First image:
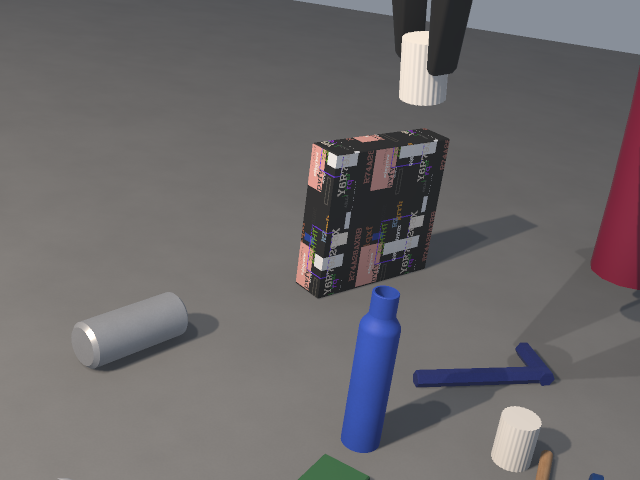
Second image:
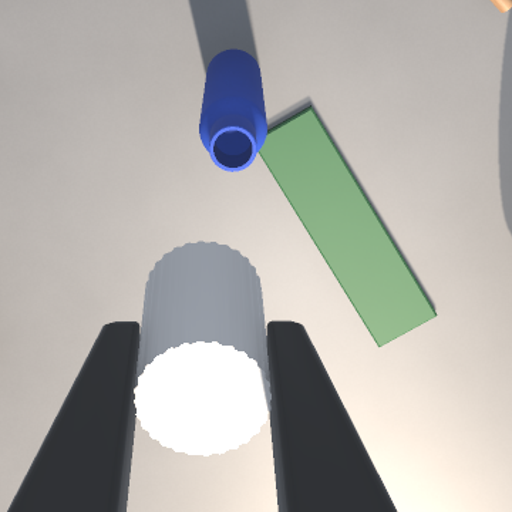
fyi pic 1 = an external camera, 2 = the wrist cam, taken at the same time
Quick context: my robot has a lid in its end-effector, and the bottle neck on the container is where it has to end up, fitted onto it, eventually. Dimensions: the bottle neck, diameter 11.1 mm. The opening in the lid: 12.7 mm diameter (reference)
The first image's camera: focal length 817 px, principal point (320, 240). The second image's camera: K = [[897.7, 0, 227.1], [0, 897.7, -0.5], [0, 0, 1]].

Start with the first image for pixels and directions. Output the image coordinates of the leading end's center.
(422, 97)
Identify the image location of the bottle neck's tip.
(386, 292)
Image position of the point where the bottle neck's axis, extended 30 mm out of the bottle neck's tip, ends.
(398, 222)
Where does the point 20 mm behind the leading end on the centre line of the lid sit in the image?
(426, 42)
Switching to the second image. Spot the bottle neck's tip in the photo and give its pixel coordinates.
(233, 149)
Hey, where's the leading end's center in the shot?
(203, 292)
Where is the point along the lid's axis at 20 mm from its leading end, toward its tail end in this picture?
(203, 389)
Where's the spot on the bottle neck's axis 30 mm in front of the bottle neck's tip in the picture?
(232, 196)
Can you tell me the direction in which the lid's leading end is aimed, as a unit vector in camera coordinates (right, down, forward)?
[-0.02, -0.29, 0.96]
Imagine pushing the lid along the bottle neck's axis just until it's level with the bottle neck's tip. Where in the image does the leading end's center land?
(215, 134)
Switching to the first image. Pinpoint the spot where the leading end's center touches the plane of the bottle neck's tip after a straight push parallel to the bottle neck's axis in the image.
(388, 286)
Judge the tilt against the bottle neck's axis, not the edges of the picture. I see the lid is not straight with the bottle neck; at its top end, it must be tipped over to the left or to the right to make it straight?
It must be tipped to the right.
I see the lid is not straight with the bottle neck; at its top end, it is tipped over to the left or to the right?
It is tipped to the left.
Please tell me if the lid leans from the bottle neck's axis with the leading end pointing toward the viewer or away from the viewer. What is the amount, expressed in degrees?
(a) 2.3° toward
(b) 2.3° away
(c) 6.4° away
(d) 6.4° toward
c
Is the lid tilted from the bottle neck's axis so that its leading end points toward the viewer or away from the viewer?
Away
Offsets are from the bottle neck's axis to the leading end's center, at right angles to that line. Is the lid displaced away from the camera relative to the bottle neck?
Yes
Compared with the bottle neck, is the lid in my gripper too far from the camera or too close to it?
It's too far from the camera.
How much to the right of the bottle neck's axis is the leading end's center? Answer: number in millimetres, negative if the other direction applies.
1
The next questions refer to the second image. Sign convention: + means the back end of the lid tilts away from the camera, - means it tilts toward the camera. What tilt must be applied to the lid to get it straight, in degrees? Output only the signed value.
-8.4
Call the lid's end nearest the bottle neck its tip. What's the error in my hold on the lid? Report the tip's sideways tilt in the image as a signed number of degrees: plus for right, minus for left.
-2.1°
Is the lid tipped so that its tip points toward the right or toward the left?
Its tip points toward the left.
